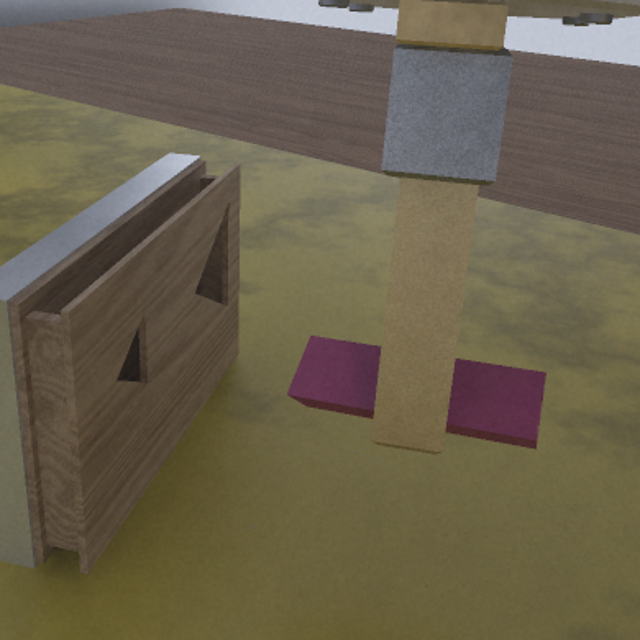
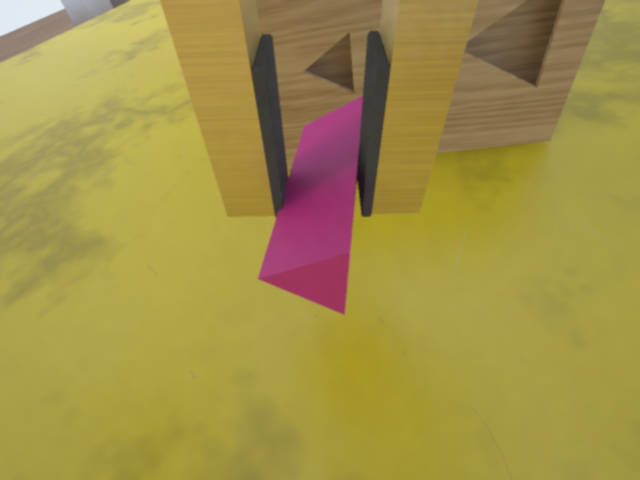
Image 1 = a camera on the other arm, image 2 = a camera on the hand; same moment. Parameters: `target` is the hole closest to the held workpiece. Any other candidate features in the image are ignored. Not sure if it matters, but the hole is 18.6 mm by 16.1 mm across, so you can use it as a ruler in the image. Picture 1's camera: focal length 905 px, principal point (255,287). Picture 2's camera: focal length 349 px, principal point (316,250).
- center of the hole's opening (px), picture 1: (136,357)
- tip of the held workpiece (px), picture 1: (301,378)
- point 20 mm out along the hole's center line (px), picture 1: (223,371)
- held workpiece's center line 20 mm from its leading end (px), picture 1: (394,395)
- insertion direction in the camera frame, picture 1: [-0.96, -0.13, 0.26]
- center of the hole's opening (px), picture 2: (335,67)
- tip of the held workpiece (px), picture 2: (342,127)
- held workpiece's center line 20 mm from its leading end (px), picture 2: (334,175)
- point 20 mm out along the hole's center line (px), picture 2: (334,97)
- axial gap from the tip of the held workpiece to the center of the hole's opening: 36.9 mm
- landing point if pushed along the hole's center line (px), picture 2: (341,65)
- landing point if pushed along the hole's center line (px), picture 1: (140,352)
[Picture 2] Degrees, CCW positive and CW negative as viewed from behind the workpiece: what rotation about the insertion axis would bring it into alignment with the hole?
8°
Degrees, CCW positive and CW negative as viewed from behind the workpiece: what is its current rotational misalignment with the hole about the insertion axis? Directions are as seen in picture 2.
-8°
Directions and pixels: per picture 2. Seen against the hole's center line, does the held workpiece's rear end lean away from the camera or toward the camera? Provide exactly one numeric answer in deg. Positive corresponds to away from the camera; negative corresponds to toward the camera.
-1
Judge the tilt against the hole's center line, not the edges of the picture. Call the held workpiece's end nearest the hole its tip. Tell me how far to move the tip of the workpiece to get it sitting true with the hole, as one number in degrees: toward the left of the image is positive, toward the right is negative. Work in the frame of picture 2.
5°
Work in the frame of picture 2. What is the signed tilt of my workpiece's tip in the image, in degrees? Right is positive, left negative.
5°
